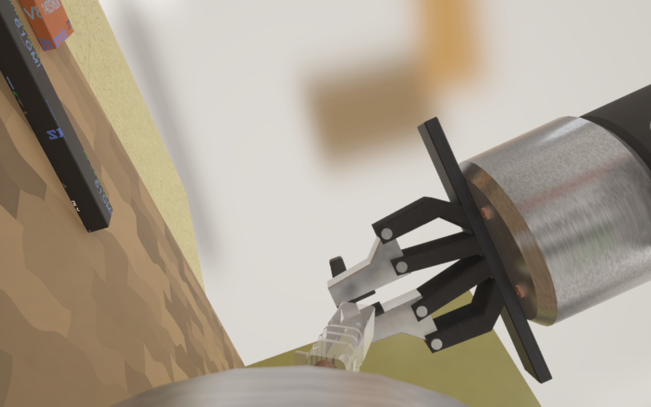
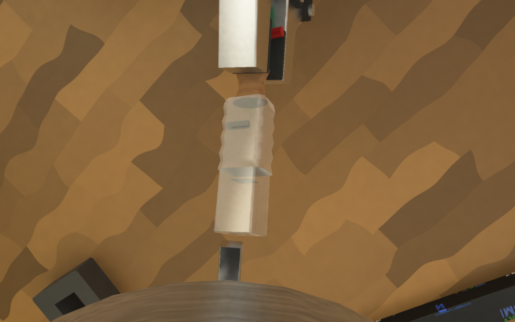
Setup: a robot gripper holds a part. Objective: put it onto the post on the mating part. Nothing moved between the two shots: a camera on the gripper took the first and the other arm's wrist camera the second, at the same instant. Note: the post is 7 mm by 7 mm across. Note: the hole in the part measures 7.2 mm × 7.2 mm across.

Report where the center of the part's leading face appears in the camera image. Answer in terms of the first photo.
(357, 319)

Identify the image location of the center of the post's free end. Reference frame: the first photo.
(354, 325)

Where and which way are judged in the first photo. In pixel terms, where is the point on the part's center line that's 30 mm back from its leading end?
(337, 357)

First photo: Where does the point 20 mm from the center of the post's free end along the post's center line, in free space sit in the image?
(360, 343)

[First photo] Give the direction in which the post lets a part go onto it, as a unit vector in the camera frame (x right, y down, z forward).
[-0.02, -0.03, 1.00]

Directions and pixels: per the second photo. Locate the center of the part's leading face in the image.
(240, 234)

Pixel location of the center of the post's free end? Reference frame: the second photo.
(231, 244)

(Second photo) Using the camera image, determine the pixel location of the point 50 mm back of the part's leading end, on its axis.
(251, 86)

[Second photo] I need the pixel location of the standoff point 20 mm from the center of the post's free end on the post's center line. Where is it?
(235, 181)

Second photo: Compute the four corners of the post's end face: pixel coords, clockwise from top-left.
(221, 240), (243, 241), (241, 248), (219, 246)

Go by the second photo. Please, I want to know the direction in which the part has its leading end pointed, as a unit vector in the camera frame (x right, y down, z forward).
[-0.06, 0.97, -0.25]

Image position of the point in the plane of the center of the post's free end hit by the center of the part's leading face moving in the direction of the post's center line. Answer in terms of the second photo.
(240, 246)

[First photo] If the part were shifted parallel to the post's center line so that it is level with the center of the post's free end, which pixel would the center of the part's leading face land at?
(356, 316)

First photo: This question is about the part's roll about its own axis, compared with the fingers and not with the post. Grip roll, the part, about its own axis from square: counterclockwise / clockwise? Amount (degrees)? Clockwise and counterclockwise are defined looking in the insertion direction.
counterclockwise, 1 deg

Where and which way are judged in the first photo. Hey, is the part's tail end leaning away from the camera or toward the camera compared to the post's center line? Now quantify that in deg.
away, 1 deg

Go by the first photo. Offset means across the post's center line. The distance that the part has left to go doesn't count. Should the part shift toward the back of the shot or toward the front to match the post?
Toward the back

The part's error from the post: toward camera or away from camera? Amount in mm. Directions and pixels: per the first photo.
Toward camera, 3.0 mm.

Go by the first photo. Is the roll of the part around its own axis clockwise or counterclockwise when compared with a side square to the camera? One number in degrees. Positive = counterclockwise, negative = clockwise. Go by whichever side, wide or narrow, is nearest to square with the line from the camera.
24

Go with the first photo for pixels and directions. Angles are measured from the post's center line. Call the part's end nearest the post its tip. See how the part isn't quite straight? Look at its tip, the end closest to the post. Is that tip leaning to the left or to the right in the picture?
Right

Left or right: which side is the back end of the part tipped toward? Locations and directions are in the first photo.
Left

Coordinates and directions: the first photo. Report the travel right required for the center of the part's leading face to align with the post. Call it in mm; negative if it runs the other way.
-1.6

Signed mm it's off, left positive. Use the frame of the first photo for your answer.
-1.6 mm

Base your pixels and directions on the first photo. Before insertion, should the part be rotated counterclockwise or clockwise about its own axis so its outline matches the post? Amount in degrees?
counterclockwise, 23 deg

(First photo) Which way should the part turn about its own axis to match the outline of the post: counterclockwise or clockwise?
counterclockwise
